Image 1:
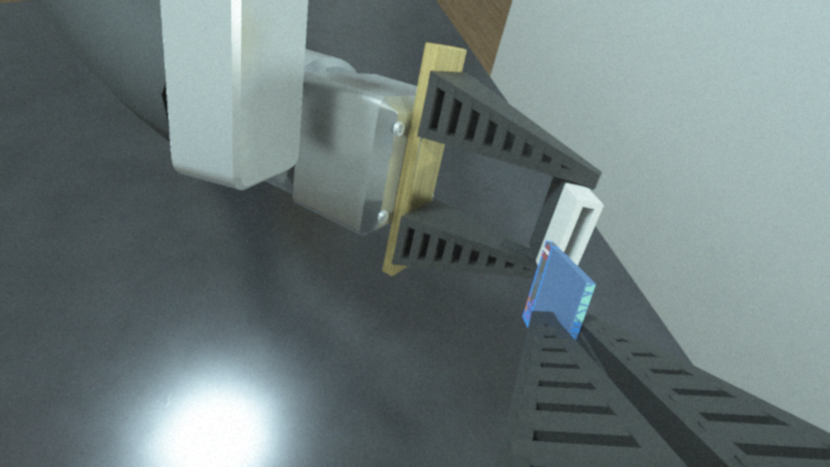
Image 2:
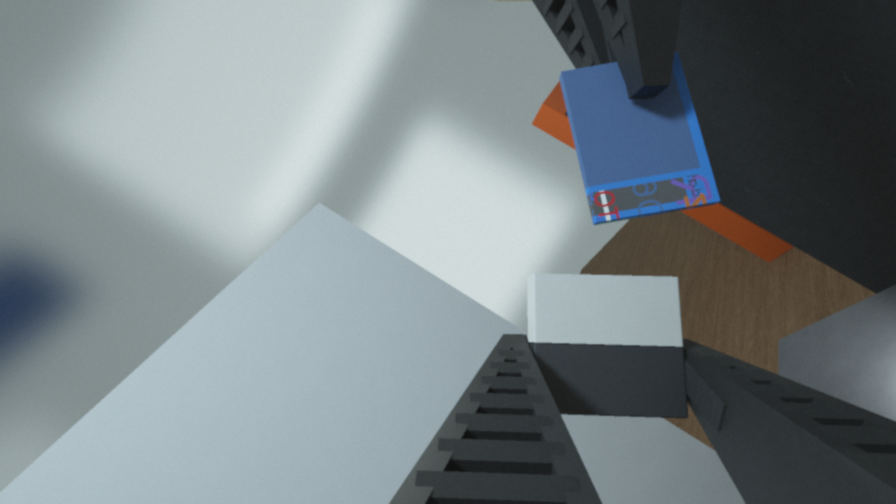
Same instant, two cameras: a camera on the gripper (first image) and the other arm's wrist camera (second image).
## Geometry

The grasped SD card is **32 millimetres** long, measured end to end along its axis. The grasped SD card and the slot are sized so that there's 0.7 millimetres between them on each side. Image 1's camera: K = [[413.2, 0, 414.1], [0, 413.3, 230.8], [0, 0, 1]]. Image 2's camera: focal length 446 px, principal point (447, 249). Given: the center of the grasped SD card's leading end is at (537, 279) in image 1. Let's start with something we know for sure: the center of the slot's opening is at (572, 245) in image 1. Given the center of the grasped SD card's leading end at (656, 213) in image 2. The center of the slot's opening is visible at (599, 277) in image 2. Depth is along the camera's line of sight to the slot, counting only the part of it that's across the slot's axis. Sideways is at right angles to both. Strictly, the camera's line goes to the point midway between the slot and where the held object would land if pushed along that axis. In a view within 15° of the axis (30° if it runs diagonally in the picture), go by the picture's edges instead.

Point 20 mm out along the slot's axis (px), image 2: (596, 187)
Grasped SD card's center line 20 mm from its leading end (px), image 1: (557, 310)
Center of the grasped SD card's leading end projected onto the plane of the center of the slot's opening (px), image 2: (660, 270)
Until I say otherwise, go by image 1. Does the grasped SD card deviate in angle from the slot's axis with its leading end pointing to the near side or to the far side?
Far side
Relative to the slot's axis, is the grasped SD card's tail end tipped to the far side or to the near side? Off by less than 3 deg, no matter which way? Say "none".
Near side
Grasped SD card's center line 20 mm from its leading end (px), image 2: (631, 118)
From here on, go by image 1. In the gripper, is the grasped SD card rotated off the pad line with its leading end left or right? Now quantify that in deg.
1 deg left
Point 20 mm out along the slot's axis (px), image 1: (594, 281)
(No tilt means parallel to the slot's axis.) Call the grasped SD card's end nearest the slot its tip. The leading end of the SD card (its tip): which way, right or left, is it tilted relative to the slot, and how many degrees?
Left, 6°
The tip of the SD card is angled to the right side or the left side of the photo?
It is angled to the left side.
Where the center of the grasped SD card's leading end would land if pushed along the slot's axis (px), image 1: (529, 260)
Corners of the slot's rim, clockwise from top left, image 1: (582, 207), (594, 209), (563, 281), (553, 279)
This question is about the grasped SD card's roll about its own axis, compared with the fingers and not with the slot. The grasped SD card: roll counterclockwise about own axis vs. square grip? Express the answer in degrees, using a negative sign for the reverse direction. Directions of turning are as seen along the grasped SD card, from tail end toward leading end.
-10
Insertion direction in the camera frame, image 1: [0.06, -0.44, 0.90]
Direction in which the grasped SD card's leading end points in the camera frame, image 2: [0.17, 0.97, -0.17]
